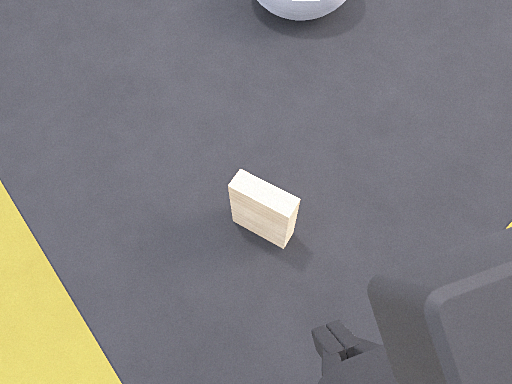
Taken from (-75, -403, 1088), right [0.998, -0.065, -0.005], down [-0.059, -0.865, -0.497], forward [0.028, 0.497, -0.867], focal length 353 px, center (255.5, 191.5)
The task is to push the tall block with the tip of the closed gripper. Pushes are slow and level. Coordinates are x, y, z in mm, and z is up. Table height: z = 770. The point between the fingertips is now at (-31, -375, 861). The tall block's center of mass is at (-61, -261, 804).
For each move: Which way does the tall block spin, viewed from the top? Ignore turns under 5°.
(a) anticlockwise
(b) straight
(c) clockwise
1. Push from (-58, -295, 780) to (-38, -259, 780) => a
